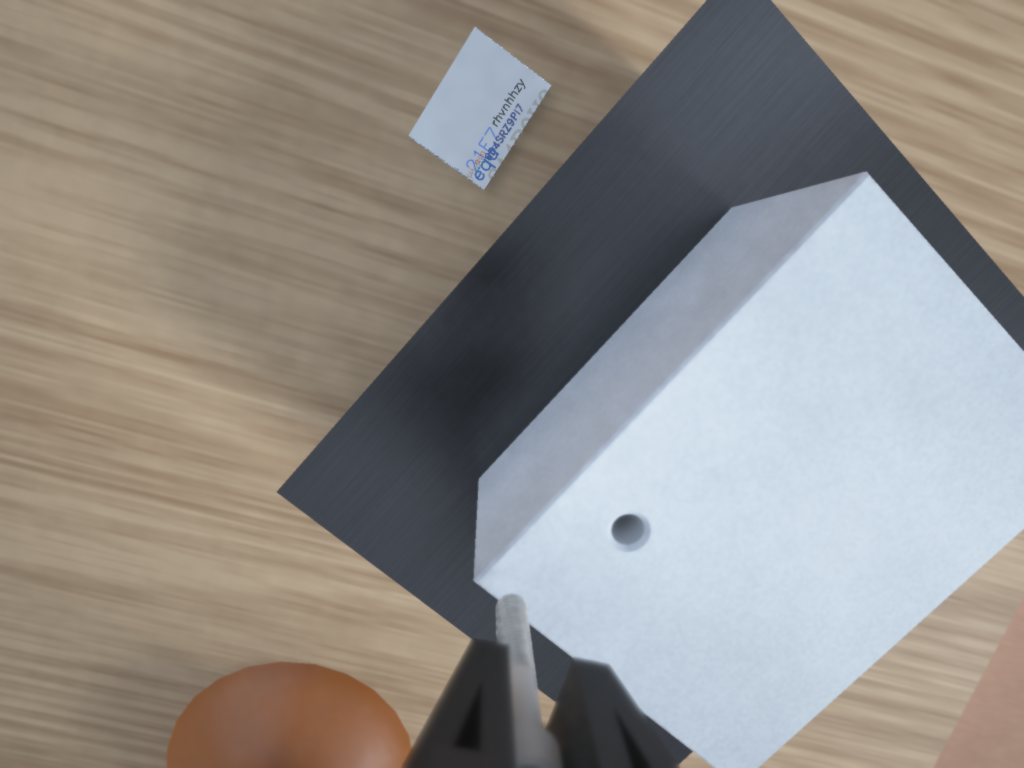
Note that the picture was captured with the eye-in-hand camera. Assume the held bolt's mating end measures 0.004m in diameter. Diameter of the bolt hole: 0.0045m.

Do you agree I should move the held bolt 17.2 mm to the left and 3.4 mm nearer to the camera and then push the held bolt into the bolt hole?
Not yet. That move goes the wrong way. Shift the held bolt 17.2 mm to the right and 3.4 mm nearer to the camera. Then slide it straight in.
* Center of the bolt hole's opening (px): (629, 531)
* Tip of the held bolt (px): (511, 607)
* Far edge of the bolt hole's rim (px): (632, 546)
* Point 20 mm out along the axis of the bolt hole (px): (684, 635)
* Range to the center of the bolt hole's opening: 7.3 cm
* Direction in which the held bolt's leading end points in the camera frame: [-0.06, -0.16, 0.99]
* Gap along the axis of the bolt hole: 3.9 mm
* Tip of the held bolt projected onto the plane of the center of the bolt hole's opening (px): (510, 588)
